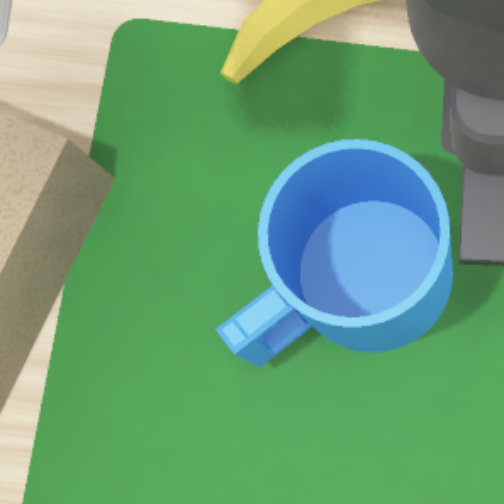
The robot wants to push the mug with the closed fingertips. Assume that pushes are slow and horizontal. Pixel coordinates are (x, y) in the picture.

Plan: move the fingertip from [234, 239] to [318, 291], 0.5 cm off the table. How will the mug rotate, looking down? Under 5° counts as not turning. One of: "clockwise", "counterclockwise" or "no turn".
counterclockwise
